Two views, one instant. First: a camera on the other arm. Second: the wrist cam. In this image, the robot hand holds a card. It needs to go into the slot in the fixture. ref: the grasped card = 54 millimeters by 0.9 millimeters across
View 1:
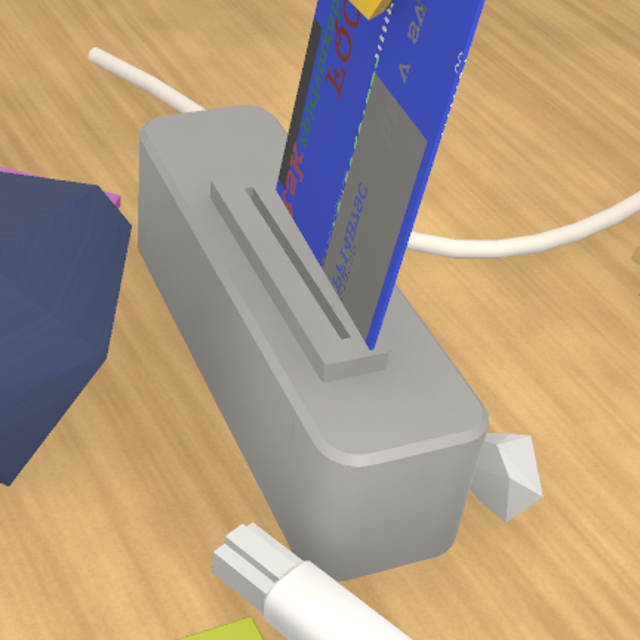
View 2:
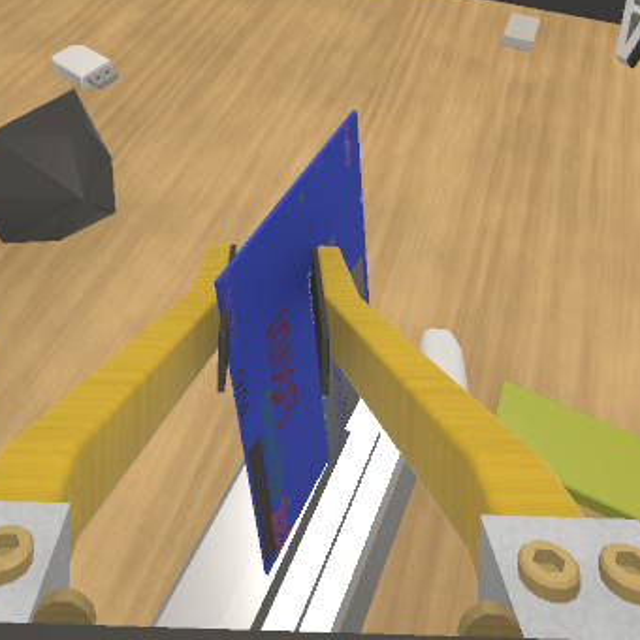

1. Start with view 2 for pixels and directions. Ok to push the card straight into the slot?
Not yet. Tilt the card's rear end 5° to the right and 3° toward the viewer, pivoting on its bottom. Turn it 2° anticlockwise, as seen from its rear end. Shift the card 6 mm to the left and 12 mm toward the viewer. Then guide it straight in.

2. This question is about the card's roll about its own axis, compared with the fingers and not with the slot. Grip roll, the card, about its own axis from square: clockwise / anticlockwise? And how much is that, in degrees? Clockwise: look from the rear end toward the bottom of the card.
clockwise, 31°
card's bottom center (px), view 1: (321, 264)
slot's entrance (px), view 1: (294, 257)
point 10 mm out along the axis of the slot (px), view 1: (298, 220)
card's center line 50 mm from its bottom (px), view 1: (380, 41)
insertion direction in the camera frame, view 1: [-0.06, 0.72, 0.69]
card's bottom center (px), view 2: (325, 463)
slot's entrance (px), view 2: (299, 535)
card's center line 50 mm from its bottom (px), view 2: (309, 315)
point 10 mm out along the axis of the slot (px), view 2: (299, 511)
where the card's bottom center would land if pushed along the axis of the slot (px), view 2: (324, 482)
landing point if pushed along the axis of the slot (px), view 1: (316, 295)

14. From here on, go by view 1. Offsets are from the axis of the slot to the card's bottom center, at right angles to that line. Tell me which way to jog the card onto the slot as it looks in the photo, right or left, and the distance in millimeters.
Left, 6 millimeters

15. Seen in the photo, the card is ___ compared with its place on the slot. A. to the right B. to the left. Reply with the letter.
A
